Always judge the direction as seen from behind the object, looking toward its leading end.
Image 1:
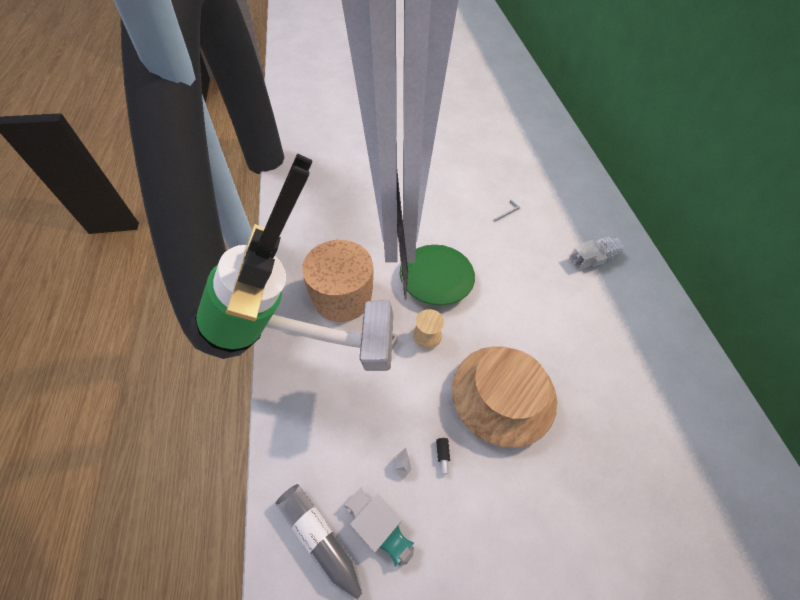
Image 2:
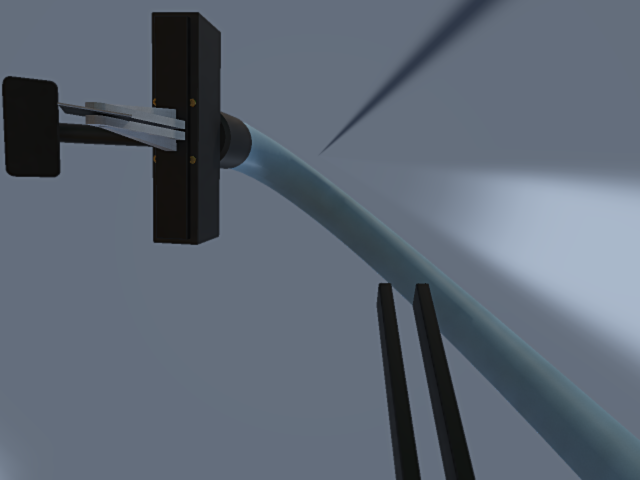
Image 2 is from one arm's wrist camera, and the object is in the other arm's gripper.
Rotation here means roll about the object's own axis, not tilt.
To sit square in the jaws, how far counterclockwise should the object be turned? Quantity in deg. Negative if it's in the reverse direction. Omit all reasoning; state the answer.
-6

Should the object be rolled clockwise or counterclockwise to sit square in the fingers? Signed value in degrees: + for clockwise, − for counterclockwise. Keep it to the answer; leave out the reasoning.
6
